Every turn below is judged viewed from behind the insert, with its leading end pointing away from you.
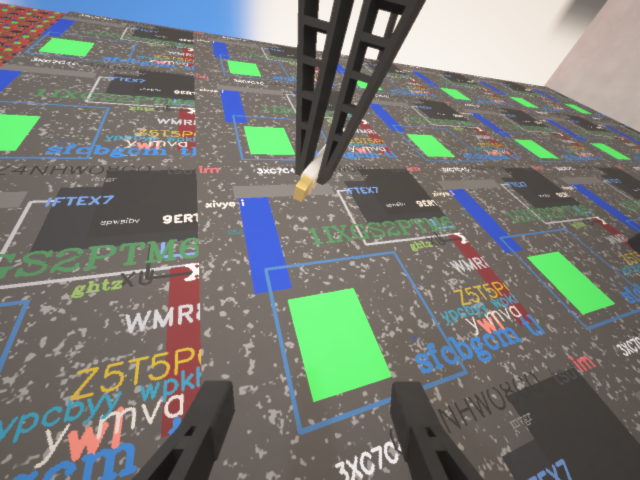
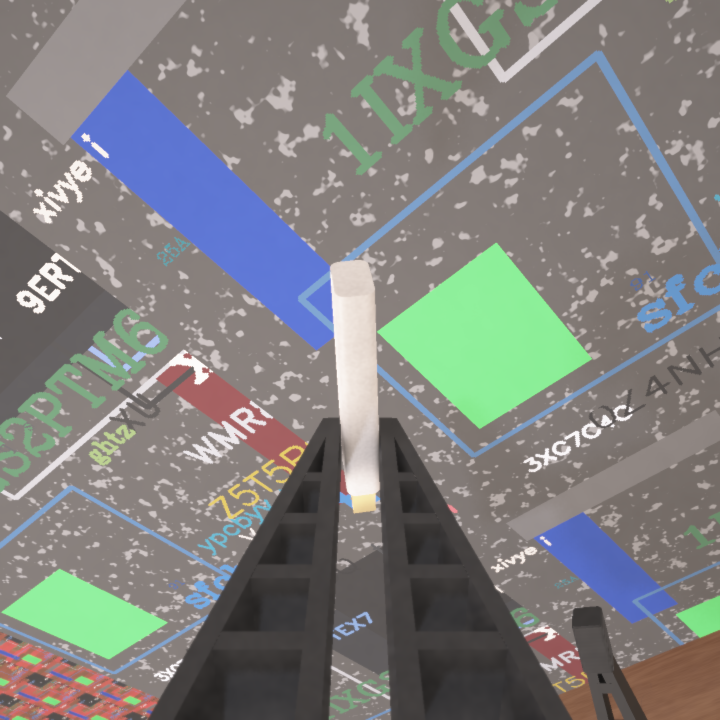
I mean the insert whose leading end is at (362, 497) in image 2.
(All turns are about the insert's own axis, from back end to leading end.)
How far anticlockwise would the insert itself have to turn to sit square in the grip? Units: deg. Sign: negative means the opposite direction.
-7.8

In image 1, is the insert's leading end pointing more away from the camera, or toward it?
Toward

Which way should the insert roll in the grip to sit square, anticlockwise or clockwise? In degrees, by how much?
7.8° clockwise
